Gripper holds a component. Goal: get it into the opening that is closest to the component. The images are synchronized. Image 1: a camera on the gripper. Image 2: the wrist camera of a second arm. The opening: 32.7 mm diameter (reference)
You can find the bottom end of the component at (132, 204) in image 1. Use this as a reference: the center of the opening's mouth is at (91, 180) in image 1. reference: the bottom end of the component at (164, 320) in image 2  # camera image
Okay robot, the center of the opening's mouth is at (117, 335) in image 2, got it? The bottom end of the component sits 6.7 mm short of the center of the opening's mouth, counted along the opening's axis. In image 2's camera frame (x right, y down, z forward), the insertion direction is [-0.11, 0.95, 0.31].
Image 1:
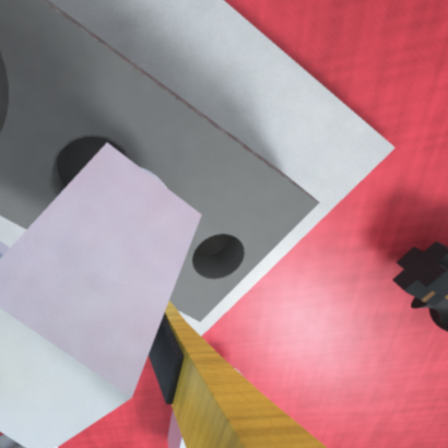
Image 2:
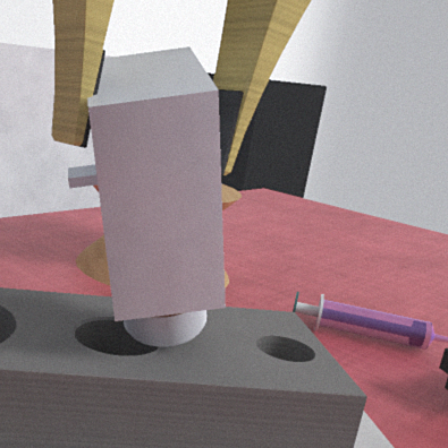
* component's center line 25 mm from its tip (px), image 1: (112, 236)
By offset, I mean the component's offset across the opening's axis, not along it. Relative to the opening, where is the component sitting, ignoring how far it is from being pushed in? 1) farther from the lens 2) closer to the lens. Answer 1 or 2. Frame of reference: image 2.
1
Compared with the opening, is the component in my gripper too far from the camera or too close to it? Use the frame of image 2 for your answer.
It's too far from the camera.
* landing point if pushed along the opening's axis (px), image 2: (162, 336)
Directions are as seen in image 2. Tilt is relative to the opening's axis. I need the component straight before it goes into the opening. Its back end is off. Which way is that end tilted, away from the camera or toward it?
Toward the camera.
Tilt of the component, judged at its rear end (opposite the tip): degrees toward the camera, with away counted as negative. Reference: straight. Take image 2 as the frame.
17°
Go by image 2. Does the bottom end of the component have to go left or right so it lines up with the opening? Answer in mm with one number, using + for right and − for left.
-17.3
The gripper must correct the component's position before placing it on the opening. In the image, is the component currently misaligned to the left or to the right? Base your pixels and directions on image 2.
To the right
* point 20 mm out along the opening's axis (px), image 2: (123, 286)
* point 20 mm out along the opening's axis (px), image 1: (90, 198)
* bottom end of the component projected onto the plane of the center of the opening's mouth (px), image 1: (131, 198)
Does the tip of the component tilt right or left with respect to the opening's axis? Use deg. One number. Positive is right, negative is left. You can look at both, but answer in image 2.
11
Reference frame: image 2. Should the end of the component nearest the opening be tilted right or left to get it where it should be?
left
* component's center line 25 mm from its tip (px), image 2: (160, 267)
